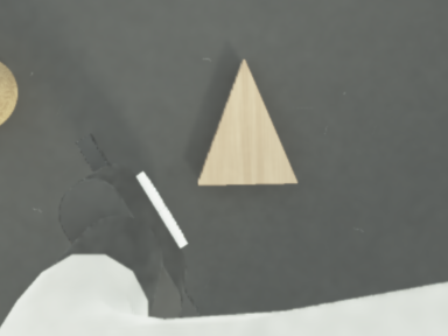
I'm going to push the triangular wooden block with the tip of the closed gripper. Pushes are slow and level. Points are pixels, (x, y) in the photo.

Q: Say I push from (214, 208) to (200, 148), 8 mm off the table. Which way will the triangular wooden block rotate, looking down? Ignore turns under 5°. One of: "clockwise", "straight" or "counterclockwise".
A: clockwise
